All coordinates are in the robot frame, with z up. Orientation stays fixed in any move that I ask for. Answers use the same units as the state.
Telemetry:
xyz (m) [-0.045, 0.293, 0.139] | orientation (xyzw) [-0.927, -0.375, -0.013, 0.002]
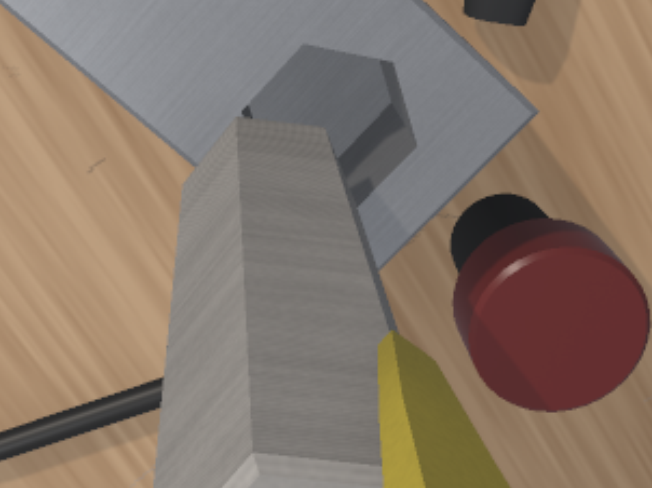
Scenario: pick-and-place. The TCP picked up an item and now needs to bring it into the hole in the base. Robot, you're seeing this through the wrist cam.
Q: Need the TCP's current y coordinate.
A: 0.293 m

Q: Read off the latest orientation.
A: [-0.927, -0.375, -0.013, 0.002]

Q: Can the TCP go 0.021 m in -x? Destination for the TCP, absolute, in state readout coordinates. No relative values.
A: [-0.066, 0.293, 0.139]
